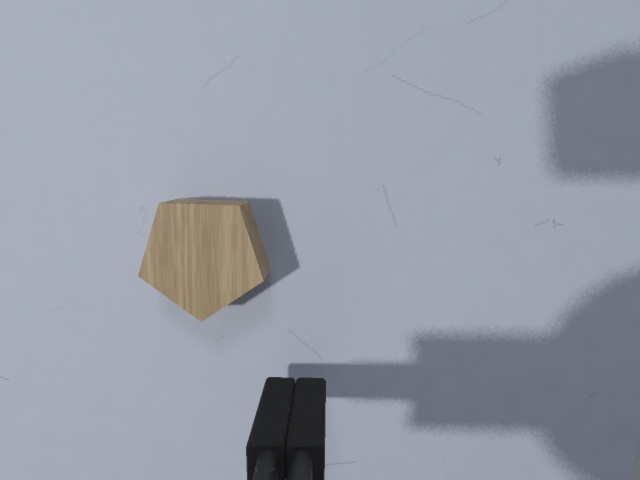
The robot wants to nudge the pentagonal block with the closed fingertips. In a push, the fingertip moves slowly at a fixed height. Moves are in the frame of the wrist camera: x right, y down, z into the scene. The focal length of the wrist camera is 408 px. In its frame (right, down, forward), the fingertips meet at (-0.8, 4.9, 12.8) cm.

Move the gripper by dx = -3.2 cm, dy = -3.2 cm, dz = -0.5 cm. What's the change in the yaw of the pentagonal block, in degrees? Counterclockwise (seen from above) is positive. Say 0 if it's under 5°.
-35
